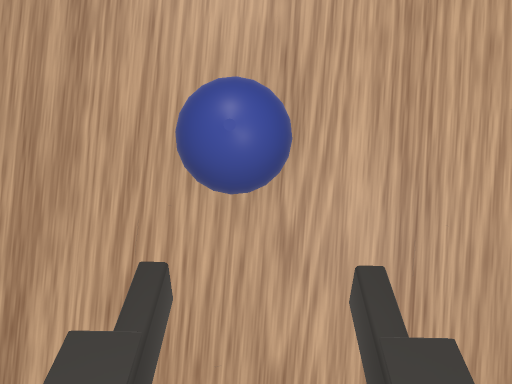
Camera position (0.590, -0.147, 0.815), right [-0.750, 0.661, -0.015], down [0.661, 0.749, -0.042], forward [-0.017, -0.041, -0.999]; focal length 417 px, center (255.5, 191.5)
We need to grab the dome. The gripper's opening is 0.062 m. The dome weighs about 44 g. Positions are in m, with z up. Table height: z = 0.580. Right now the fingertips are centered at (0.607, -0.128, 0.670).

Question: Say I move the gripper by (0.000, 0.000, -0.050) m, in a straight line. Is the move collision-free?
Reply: Yes

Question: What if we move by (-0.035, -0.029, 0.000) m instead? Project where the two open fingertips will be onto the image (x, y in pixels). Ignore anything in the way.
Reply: (192, 150) and (370, 153)

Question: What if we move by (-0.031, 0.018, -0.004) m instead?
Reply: (273, 260) and (450, 263)

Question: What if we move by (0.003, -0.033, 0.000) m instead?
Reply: (103, 215) and (282, 218)

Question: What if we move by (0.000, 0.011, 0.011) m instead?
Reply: (186, 314) and (382, 318)
